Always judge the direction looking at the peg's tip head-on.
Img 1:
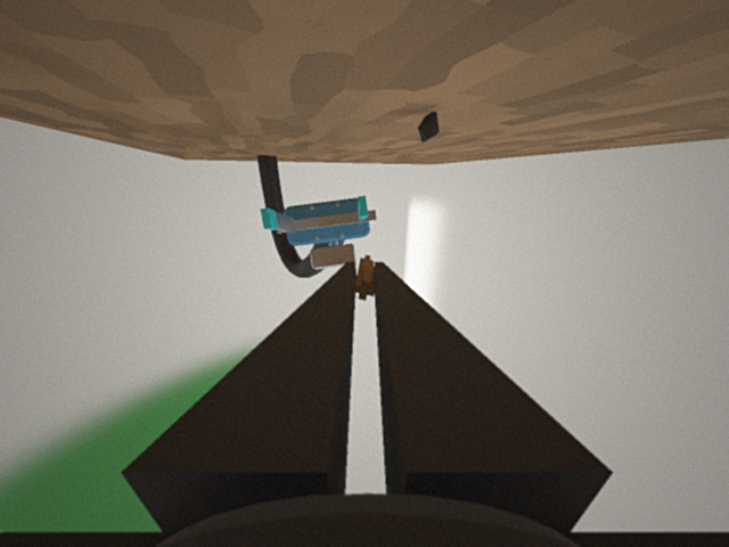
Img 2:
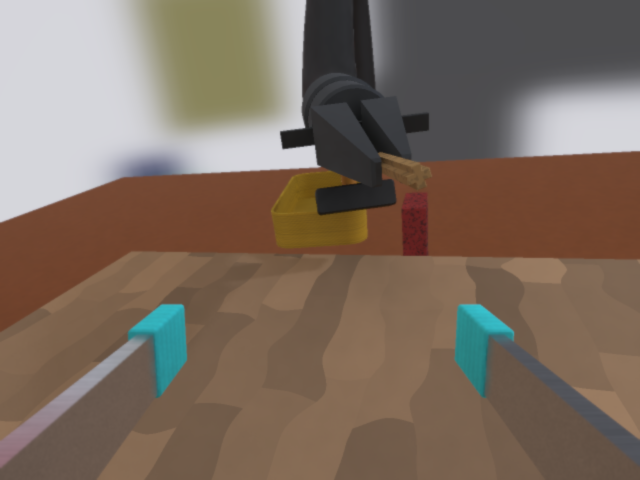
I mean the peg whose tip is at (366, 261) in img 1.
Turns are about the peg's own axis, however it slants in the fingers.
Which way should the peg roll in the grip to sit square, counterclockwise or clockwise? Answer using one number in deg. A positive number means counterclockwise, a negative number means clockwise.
-13.2
